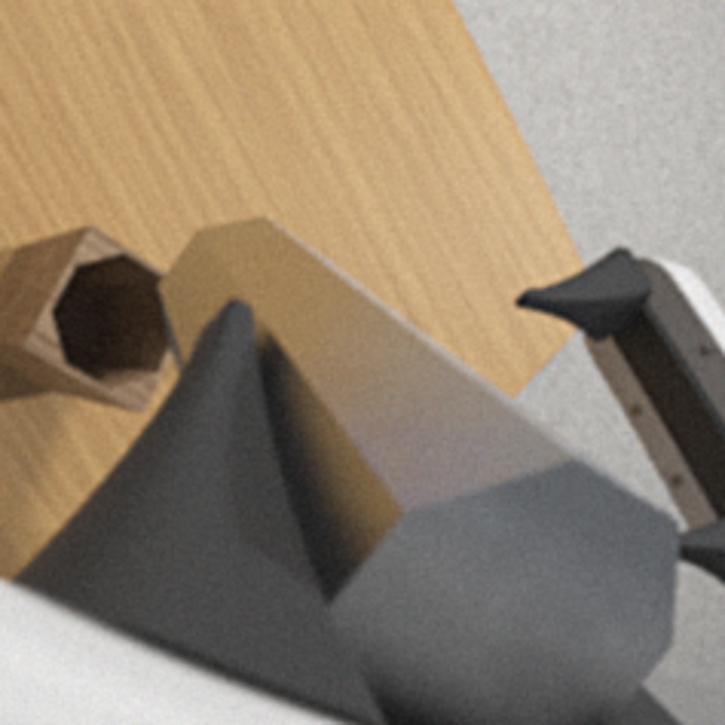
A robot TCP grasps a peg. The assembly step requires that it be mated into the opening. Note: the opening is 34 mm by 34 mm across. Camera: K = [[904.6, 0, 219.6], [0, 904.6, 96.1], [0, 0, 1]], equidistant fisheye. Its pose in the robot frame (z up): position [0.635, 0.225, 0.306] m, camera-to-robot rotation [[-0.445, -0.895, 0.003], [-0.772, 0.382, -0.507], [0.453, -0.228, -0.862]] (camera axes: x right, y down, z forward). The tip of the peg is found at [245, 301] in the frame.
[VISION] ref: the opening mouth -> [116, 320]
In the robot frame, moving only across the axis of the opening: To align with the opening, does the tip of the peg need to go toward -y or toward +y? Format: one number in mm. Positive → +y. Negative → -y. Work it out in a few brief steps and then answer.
Move toward the bottom of the picture ≈ 3.3 mm, along [-0.89, 0.46, 0.00]
Move further from the camera ≈ -4.4 mm, along [-0.46, -0.89, 0.00]
y: 3.3 × 0.46 + -4.4 × -0.89 = 5.4 mm
Answer: 5.4
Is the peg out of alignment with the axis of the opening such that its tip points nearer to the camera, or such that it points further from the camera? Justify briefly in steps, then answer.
Tip at [245, 301]
50 mm back along its center line: [301, 381]
If it were straight, that would be at [396, 289]
The difference has a component of 83.8 px nearer to the camera
At about 5.31 px/mm, that's 83.8 / 5.31 = 15.8 mm
Its tail end leans asin(15.8 / 50) = 18° that way, so its tip points further from the camera
Answer: further
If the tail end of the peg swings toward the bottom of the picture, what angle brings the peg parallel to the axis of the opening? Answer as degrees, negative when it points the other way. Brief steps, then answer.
Tip at [245, 301]
50 mm back along its center line: [301, 381]
If it were straight, that would be at [396, 289]
The difference has a component of 84.1 px toward the bottom of the picture
At about 6.42 px/mm, that's 84.1 / 6.42 = 13.1 mm
Its tail end leans asin(13.1 / 50) = 15° that way, so its tip points toward the top of the picture
Answer: -15
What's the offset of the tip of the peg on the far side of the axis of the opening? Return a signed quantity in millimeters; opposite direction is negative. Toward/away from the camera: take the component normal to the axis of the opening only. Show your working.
Tip at [245, 301], opening at [116, 320]
Gap along the axis ≈ 63.2 mm
Pushed straight in, it lands at [131, 307]
Its miss has a component of 15.3 px further from the camera
Scale that way ≈ 3.52 px/mm
Offset = 15.3 / 3.52 = 4.3 mm
Answer: 4.3
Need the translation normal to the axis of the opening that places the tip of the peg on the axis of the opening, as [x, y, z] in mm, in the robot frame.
[-0.9, 5.4, 0.0]
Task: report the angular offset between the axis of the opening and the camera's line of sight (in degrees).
20
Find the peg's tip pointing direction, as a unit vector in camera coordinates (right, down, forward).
[-0.14, -0.02, 0.99]
